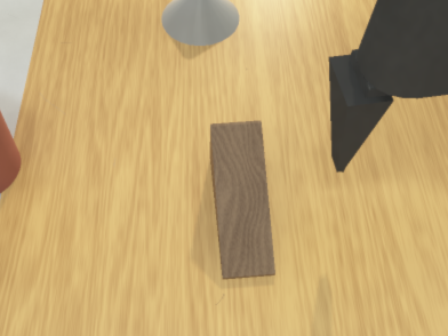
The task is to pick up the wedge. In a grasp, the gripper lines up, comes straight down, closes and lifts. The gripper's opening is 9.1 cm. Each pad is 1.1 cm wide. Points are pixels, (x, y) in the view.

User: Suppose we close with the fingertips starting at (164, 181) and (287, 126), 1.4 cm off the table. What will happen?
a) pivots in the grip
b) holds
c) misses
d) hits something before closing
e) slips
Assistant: b
